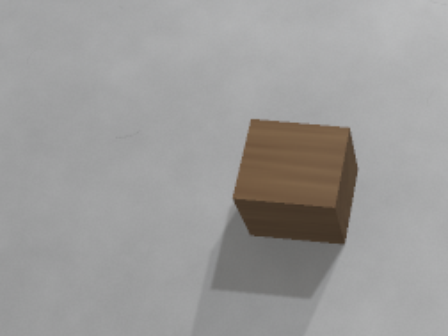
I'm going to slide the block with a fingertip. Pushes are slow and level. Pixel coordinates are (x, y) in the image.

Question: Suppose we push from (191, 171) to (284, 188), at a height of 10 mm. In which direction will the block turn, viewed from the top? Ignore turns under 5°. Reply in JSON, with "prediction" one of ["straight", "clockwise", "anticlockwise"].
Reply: {"prediction": "straight"}
